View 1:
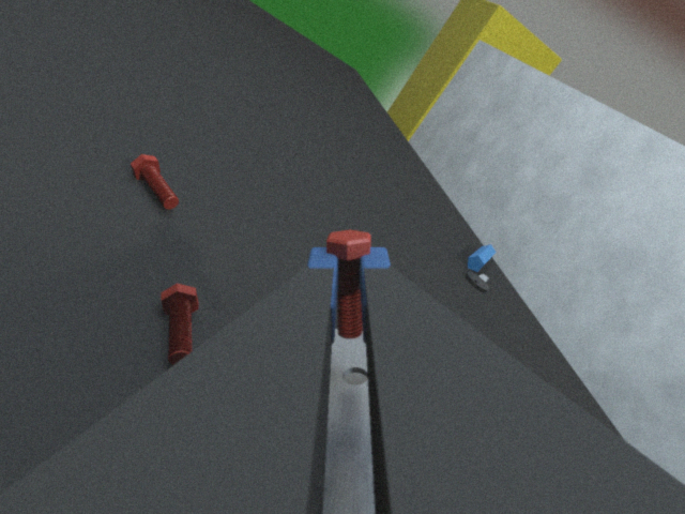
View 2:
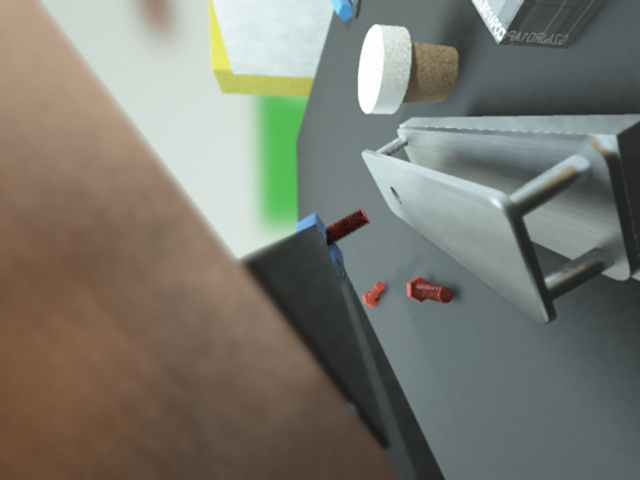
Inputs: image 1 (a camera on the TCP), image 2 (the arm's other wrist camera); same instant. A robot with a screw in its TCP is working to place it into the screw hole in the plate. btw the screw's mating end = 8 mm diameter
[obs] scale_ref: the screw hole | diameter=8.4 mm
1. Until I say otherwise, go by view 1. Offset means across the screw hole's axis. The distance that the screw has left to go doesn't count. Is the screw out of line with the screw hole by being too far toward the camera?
No
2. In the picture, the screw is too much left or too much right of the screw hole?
Too much left
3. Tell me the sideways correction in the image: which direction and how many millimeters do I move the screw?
Right, 1.7 mm
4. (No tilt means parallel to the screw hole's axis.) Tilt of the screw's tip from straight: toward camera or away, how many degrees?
Toward, 9°
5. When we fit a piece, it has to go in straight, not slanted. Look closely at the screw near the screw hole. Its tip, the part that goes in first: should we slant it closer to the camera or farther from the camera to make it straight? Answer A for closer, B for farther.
B
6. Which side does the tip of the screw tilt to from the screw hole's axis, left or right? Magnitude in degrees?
0 degrees
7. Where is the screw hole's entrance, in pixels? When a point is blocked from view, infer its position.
(355, 376)
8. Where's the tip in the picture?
(350, 333)
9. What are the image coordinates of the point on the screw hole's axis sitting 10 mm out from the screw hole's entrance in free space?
(355, 351)
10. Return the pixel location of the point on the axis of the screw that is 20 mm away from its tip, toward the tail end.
(349, 273)
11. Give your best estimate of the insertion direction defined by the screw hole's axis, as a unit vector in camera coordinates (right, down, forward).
[0.01, 0.88, 0.47]
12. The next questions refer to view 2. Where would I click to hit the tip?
(365, 215)
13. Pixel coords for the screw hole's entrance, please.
(396, 195)
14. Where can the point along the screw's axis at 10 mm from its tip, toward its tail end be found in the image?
(344, 227)
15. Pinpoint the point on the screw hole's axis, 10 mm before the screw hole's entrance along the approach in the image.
(374, 208)
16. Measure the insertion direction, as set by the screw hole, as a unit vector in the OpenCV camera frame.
[0.85, -0.53, -0.07]
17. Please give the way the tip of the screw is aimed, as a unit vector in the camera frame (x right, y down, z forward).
[0.85, -0.48, -0.22]
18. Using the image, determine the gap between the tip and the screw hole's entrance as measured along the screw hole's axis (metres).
0.0139
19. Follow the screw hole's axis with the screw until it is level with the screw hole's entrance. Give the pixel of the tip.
(394, 197)
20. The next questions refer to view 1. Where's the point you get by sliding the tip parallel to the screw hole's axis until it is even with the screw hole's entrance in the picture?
(350, 368)
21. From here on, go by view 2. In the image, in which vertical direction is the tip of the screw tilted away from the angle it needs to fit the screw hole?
Down
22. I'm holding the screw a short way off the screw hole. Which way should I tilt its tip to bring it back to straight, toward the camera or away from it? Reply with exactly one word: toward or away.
away
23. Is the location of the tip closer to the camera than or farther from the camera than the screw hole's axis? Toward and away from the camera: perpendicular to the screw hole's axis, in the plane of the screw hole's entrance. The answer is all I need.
farther
